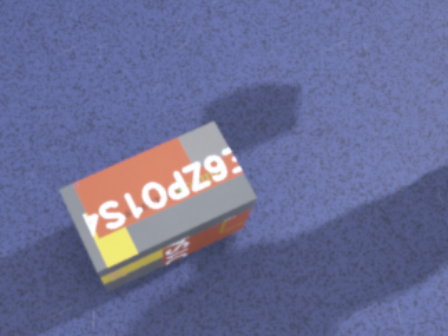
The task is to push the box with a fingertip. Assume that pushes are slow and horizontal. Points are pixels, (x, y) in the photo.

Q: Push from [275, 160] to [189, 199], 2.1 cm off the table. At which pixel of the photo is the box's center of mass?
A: [158, 210]

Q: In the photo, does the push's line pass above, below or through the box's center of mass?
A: Through it

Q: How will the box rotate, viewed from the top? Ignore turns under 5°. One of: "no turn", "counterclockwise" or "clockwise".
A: no turn
